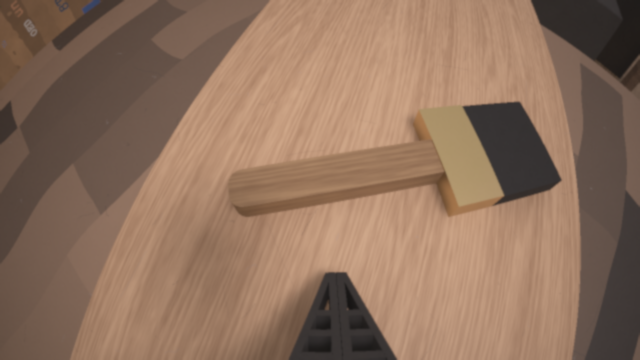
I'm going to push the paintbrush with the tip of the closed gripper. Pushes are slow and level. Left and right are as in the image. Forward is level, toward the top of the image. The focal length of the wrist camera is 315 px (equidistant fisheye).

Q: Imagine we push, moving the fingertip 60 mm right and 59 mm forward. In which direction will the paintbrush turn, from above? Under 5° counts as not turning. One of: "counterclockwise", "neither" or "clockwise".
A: neither

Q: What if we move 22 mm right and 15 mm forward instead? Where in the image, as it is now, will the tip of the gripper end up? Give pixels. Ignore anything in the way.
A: [387, 243]

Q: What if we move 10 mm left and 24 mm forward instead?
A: [311, 224]
